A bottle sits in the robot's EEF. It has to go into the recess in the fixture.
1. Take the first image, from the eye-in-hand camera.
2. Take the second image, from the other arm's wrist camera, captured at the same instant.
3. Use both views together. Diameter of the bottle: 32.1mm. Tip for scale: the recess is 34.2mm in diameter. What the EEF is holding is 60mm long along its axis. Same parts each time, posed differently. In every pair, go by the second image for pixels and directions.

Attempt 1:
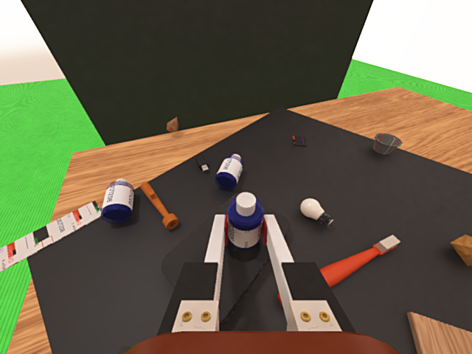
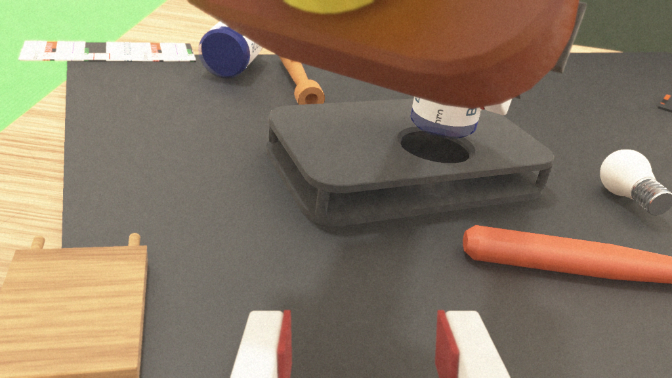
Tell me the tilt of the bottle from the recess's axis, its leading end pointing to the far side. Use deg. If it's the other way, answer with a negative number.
0
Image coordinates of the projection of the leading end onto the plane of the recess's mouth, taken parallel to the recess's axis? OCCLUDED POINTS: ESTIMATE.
(439, 139)
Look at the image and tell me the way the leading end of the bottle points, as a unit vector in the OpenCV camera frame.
[-0.12, 0.85, 0.52]

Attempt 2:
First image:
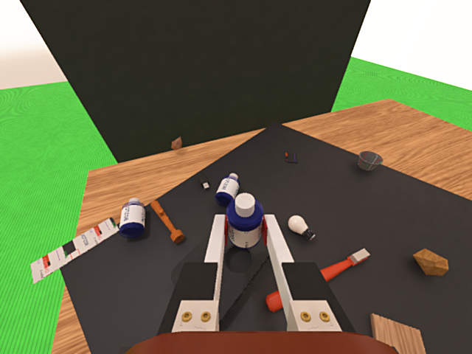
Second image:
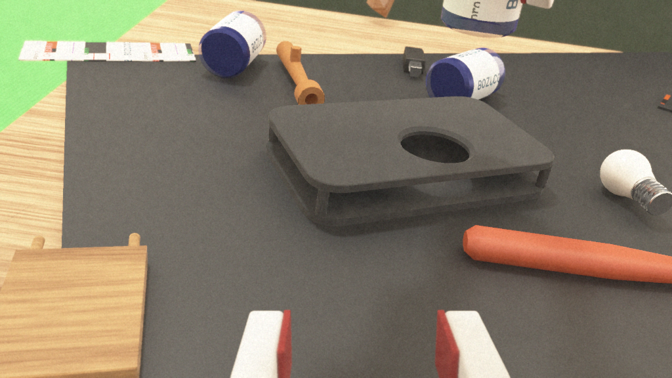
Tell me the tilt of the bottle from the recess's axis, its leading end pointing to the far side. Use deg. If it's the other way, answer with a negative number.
1
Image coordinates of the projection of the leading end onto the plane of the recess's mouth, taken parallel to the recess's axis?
(447, 148)
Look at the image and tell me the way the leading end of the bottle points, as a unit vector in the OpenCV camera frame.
[-0.10, 0.85, 0.52]

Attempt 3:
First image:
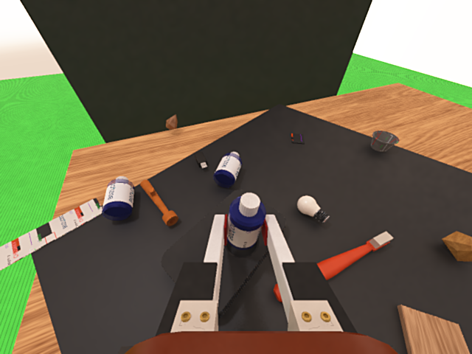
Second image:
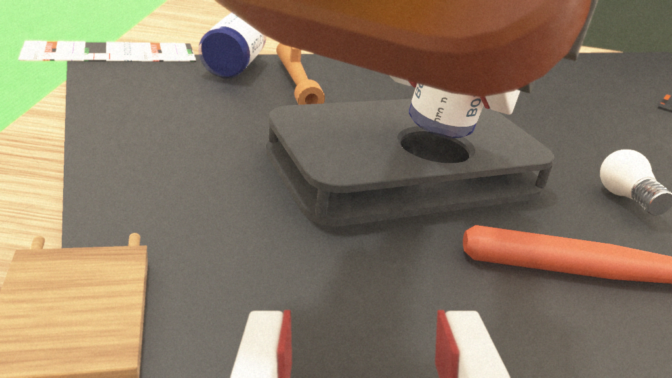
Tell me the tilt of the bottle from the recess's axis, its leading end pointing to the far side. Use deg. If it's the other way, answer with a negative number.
1
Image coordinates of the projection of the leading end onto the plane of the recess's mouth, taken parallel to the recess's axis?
(435, 143)
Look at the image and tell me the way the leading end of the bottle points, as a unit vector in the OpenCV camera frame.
[-0.21, 0.81, 0.54]

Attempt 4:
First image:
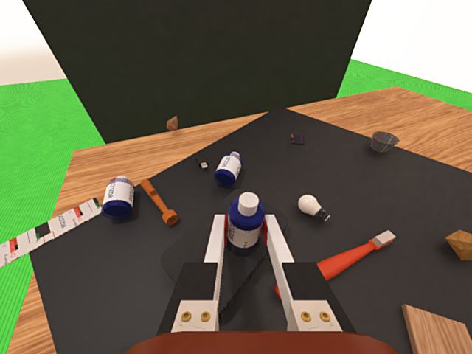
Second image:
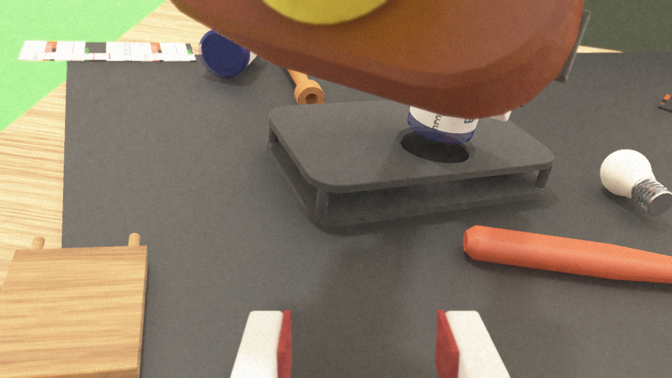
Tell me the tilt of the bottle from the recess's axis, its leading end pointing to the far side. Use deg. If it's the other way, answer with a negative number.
1
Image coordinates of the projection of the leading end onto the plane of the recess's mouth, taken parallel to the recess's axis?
(435, 144)
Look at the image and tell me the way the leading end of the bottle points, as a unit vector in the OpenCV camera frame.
[-0.18, 0.82, 0.54]

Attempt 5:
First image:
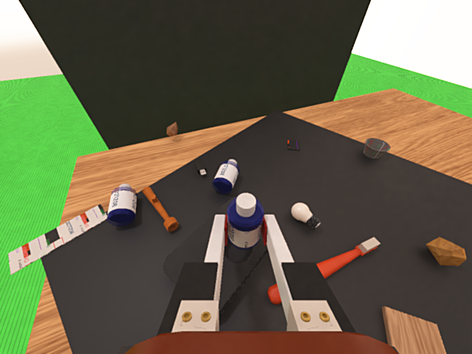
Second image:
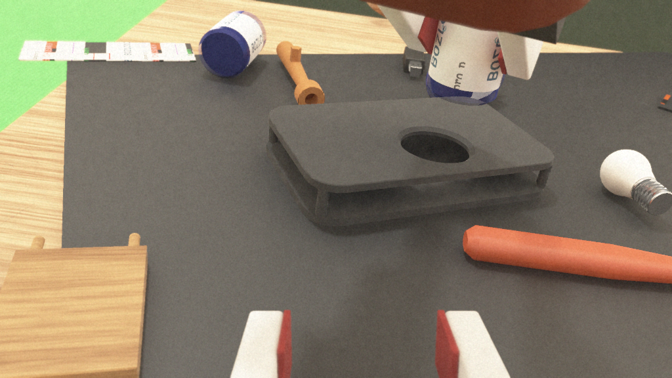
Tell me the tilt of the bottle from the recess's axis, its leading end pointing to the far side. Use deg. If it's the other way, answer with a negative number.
0
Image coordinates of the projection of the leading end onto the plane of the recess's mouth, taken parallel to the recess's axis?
(446, 148)
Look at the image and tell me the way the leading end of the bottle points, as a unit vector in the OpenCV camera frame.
[-0.12, 0.85, 0.52]

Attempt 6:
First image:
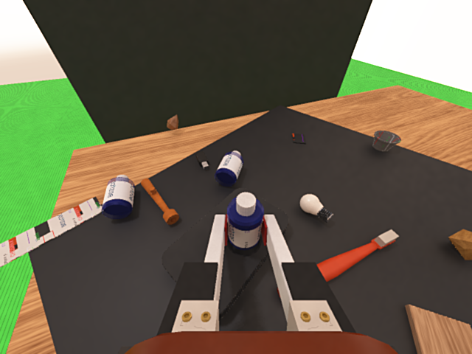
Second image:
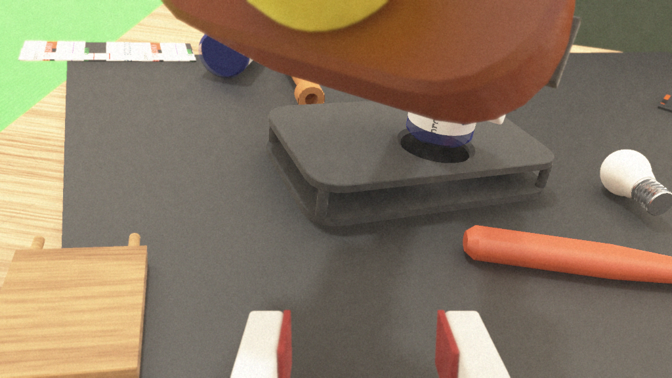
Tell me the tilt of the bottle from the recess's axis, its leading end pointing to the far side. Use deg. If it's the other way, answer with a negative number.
0
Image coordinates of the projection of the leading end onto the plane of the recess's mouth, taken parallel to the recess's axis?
(436, 143)
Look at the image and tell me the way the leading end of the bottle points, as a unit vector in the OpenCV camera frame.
[-0.12, 0.85, 0.52]
